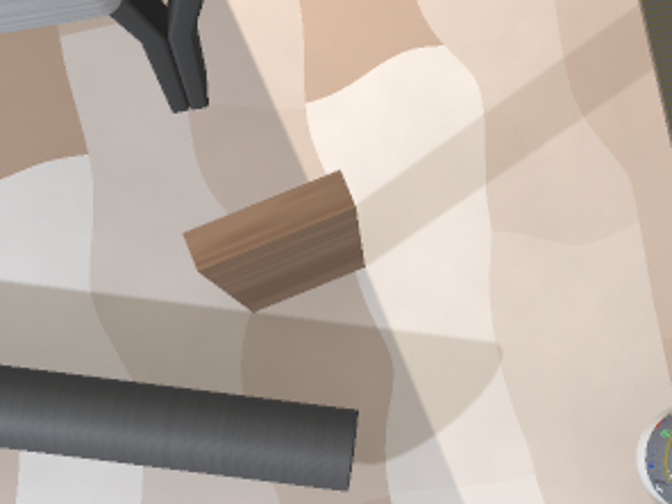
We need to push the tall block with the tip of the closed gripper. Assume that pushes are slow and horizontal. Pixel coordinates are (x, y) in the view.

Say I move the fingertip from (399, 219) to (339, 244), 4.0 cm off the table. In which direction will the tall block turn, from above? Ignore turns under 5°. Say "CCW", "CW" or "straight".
straight
